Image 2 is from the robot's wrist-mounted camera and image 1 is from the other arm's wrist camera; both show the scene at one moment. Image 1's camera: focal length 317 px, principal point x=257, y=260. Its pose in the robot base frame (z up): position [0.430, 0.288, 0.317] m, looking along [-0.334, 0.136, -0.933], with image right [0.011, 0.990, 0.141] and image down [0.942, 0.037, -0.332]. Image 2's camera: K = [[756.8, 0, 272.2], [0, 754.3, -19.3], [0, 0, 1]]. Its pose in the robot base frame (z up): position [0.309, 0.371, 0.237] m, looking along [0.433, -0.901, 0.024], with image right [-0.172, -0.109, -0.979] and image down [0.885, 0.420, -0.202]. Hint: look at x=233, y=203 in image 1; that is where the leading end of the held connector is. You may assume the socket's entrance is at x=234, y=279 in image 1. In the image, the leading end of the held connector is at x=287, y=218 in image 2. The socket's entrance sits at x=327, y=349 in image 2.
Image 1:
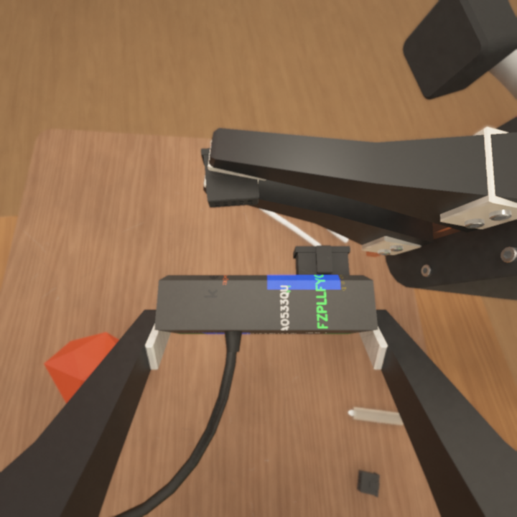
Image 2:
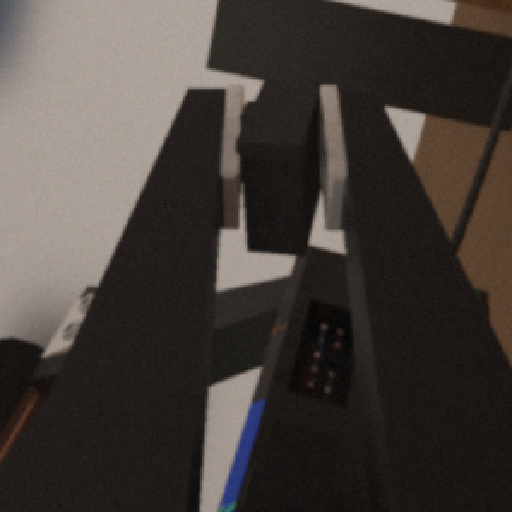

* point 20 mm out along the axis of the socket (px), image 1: x=235, y=220
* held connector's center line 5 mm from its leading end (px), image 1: x=232, y=187
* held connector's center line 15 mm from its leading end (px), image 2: x=282, y=118
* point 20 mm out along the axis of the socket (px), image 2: x=346, y=246
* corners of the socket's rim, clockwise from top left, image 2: x=310, y=298, x=363, y=313, x=346, y=408, x=286, y=390
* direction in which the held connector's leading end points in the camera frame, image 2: [0.05, 0.95, 0.31]
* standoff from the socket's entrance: 2.22 cm
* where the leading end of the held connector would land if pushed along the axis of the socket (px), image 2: x=271, y=333
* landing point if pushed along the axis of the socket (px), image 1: x=232, y=273

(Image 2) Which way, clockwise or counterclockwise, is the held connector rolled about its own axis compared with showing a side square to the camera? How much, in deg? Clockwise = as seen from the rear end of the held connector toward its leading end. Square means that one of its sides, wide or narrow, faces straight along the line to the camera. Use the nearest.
clockwise, 12°

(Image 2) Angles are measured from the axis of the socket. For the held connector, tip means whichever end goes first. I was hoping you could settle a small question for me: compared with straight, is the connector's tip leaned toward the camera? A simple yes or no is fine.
Yes

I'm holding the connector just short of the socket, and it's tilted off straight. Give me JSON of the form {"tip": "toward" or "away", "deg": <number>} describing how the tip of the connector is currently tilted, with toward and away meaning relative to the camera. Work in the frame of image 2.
{"tip": "toward", "deg": 6}

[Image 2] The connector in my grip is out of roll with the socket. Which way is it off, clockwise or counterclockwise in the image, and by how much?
Counterclockwise, by 3°.

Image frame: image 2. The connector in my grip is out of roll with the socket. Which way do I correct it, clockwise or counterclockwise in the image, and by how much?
Clockwise, by 3°.

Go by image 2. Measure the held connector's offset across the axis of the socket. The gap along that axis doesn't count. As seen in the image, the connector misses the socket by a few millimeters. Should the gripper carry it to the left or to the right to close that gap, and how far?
To the right, 8.4 mm

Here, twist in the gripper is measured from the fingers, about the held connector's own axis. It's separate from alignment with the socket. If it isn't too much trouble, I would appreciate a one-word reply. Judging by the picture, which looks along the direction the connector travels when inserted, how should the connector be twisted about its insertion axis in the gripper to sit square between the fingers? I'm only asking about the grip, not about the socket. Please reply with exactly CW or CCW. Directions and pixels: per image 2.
CCW

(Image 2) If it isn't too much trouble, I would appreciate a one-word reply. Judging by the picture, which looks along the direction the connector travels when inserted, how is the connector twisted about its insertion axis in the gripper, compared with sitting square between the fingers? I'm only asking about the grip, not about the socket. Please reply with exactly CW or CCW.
CW

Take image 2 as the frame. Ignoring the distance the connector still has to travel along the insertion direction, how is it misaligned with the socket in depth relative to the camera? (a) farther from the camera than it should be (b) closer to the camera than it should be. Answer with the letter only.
a

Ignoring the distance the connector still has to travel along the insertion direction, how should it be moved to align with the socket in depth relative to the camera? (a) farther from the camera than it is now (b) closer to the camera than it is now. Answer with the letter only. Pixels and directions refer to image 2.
b
